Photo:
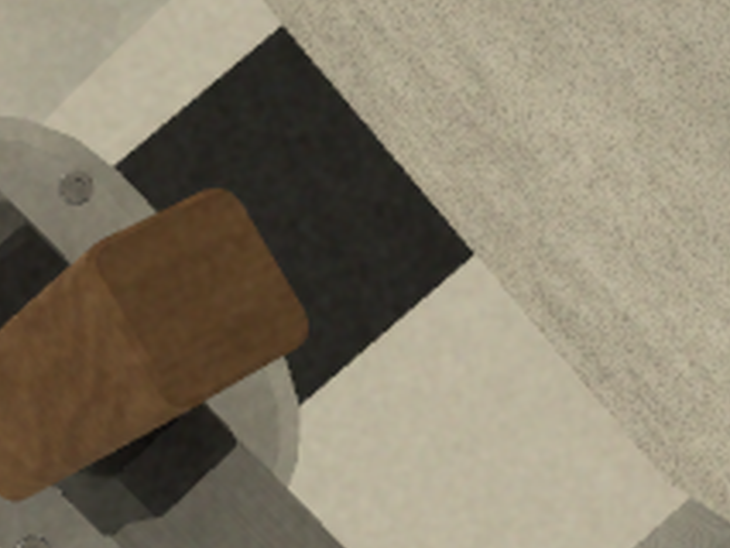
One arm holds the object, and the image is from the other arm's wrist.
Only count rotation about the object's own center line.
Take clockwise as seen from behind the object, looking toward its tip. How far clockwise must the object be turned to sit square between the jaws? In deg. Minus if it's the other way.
14.3

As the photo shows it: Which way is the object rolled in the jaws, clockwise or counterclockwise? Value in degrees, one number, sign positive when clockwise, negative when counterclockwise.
14.3

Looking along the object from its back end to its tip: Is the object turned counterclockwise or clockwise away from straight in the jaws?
Counterclockwise
